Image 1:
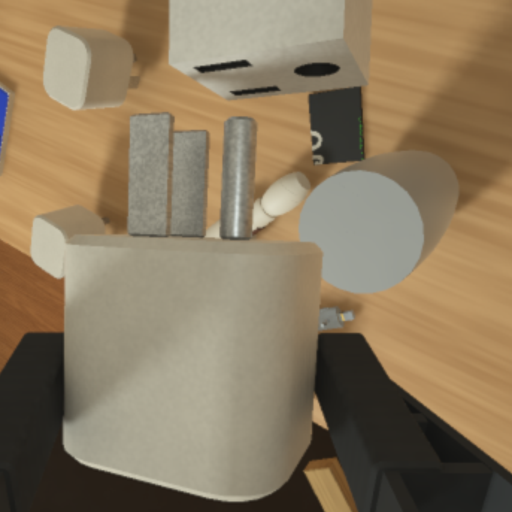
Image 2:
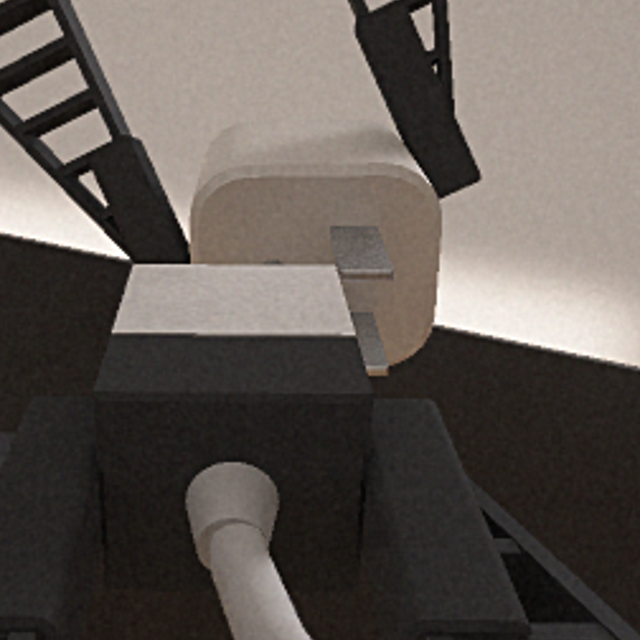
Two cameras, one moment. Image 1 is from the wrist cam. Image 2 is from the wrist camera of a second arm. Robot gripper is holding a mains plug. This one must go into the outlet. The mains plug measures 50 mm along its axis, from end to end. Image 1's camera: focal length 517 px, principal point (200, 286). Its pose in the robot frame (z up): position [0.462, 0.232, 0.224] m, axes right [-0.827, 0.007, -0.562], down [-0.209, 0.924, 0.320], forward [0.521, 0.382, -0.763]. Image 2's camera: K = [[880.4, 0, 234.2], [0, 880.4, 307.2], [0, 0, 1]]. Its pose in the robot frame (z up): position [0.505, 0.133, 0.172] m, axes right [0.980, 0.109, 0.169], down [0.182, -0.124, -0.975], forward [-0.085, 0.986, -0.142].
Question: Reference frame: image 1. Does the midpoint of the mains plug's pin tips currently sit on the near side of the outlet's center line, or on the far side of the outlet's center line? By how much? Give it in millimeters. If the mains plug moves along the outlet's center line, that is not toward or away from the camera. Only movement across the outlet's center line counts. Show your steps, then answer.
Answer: Image 1: leading end at (203, 121), outlet at (274, 75)
Image 2: leading end at (322, 325), outlet at (233, 346)
Let g be the gap along the axis, d the offset away from image 1's camera, and s the offset to the right in image 1
s ≈ -10.1 mm
In image 1 it looks 6.0 mm out along the axis: 0.96 g + 0.28 d + 0.02 s = 6.0
In image 2 it looks 2.7 mm out along the axis: 0.43 g - 0.84 d - 0.34 s = 2.7
Solving: g = 5.4 mm, d = 3.6 mm
Answer: 3.6 mm to the far side
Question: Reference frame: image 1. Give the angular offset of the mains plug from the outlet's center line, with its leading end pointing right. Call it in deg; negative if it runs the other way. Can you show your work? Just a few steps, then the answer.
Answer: Leading end at (203, 121)
30 mm back along its center line: (196, 320)
If it were straight, that would be at (201, 321)
The difference has a component of 5.1 px left
At about 6.46 px/mm, that's 5.1 / 6.46 = 0.8 mm
Its rear end leans asin(0.8 / 30) = 2° that way, so its leading end points right
Answer: 2
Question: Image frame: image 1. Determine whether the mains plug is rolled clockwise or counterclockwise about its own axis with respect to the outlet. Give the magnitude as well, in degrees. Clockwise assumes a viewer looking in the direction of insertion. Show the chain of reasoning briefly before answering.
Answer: Across its leading end, its midline runs from (155, 123) to (256, 118)
Matched to the outlet, that would run from (155, 124) to (255, 117)
So it's rolled about 2° clockwise
Answer: 2 deg clockwise
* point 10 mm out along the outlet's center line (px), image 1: (272, 148)
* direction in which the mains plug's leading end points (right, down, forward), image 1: [0.04, -0.99, -0.11]
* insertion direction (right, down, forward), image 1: [0.01, -0.99, -0.10]
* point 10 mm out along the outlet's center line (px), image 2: (234, 312)
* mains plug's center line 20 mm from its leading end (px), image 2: (313, 267)
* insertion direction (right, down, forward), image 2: [0.00, 0.39, -0.92]
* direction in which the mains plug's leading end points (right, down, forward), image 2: [-0.03, 0.39, -0.92]
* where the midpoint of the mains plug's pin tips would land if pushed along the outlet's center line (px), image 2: (326, 344)
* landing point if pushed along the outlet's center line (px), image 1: (204, 83)
